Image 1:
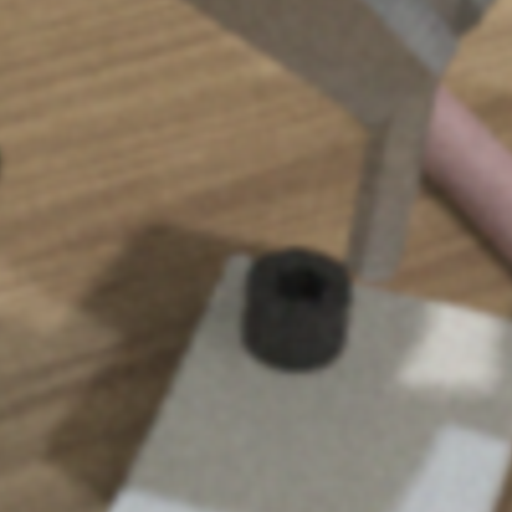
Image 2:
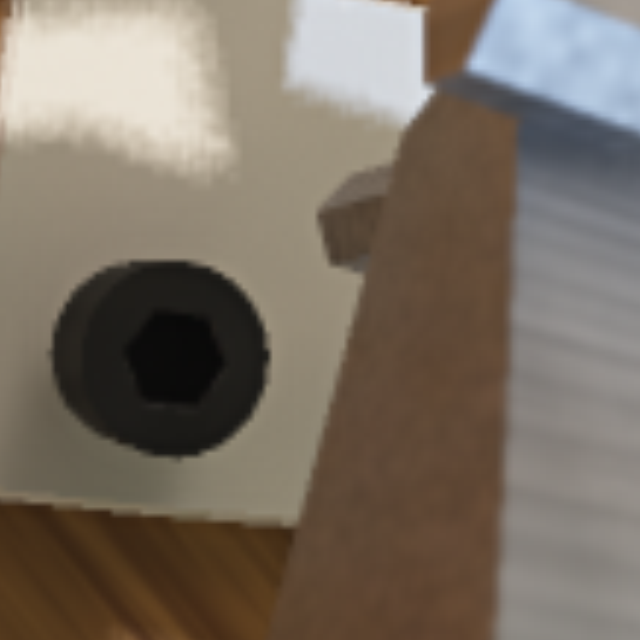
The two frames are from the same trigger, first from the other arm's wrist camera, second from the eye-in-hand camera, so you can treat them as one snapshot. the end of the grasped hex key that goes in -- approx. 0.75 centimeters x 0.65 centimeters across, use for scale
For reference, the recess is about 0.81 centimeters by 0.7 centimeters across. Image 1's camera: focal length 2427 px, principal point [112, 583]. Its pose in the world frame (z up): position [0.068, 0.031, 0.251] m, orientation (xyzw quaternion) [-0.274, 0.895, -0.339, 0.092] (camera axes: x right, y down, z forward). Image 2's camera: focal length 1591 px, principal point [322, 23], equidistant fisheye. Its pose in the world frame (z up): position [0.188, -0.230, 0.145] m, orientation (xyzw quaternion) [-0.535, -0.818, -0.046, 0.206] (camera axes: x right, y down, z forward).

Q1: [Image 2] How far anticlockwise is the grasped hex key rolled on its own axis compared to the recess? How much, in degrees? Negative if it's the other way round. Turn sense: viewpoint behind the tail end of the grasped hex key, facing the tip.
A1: -9

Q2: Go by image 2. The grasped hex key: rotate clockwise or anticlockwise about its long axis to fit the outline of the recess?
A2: anticlockwise

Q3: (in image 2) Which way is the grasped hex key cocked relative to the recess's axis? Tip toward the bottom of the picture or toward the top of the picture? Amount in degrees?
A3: Unclear from this view: probably between 15 deg up and 14 deg down. A closer look or another angle would help.

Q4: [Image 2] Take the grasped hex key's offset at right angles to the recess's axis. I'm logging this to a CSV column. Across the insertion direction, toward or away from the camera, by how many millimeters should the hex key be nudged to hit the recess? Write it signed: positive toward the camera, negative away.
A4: 9

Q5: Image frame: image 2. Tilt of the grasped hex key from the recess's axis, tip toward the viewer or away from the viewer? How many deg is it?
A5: Can't tell exactly from this view: somewhere between 5 deg toward and 25 deg away. I'd look again from closer, or from another side.

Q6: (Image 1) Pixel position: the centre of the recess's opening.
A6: [299, 282]

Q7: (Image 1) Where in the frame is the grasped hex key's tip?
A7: [371, 266]

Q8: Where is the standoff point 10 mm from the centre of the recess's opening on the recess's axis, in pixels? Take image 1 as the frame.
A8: [305, 226]

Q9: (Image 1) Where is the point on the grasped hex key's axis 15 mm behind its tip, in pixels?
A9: [389, 175]

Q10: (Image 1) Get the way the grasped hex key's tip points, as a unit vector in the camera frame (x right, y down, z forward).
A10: [-0.08, 0.66, 0.75]

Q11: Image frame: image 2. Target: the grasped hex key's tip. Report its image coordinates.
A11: [361, 227]

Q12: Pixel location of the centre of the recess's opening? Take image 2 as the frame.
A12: [176, 359]

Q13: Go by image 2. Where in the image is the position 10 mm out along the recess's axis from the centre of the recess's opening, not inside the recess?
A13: [219, 366]

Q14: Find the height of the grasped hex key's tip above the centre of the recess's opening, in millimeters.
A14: 13 mm

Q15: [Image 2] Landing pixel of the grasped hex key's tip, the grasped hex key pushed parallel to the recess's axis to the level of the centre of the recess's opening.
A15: [293, 232]

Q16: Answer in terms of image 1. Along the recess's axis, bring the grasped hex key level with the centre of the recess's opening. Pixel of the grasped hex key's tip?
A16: [361, 340]
